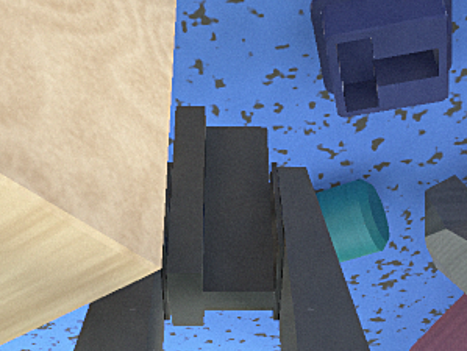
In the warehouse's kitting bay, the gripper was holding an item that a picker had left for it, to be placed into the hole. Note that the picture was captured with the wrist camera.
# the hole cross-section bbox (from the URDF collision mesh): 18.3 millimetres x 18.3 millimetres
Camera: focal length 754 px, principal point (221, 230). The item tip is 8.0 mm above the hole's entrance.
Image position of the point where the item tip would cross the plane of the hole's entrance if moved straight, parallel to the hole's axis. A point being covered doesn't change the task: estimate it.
(222, 107)
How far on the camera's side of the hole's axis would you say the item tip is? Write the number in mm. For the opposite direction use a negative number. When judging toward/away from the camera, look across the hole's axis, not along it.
-5
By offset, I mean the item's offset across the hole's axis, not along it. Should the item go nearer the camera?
Yes
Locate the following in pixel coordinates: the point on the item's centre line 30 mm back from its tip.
(221, 267)
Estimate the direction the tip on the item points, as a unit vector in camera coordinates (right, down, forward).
[0.00, -0.81, 0.58]
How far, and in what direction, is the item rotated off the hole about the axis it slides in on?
14 degrees clockwise
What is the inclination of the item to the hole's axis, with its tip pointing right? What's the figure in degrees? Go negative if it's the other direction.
0
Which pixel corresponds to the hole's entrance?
(389, 71)
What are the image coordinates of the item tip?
(222, 137)
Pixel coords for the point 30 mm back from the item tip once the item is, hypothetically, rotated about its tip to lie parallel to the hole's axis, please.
(222, 267)
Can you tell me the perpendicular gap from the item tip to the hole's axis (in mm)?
33 mm
